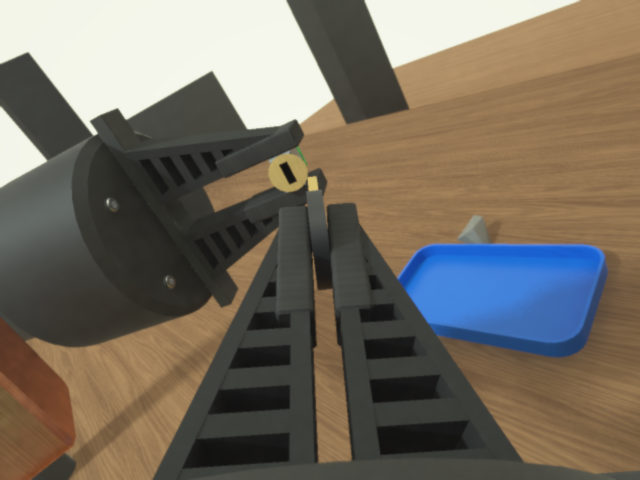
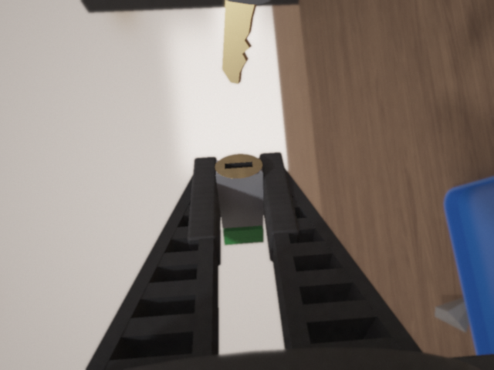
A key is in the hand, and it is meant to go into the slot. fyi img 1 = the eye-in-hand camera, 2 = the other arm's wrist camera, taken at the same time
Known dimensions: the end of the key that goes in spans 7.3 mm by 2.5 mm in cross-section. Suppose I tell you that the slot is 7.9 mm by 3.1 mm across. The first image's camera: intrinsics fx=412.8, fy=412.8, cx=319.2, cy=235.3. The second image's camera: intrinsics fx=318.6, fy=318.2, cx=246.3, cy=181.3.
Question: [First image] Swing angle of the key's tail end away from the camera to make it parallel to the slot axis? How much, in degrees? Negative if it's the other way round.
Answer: -8

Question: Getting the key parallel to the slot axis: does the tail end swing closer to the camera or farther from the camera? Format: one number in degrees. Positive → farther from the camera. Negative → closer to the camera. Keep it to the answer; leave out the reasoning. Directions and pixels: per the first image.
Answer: -8

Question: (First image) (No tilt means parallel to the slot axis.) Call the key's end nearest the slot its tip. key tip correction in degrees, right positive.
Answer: 3

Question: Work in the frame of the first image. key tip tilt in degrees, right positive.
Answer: -3

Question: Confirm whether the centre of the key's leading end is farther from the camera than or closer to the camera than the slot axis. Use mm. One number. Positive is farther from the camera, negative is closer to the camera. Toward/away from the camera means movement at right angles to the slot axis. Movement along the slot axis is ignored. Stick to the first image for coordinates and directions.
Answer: -3.5

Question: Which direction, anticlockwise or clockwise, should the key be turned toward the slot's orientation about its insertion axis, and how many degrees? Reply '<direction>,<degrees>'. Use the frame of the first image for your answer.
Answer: anticlockwise,20
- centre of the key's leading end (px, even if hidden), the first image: (312, 183)
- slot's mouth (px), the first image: (288, 173)
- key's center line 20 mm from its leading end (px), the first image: (316, 218)
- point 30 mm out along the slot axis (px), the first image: (283, 204)
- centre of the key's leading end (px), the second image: (235, 82)
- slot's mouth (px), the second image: (238, 165)
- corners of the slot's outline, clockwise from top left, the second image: (224, 163), (252, 161), (253, 167), (224, 169)
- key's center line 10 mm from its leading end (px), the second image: (238, 42)
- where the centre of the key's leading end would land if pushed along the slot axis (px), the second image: (240, 150)
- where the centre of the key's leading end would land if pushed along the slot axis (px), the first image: (311, 164)

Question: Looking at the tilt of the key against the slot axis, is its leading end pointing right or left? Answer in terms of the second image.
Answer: left

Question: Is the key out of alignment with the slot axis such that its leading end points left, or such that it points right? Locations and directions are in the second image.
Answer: left
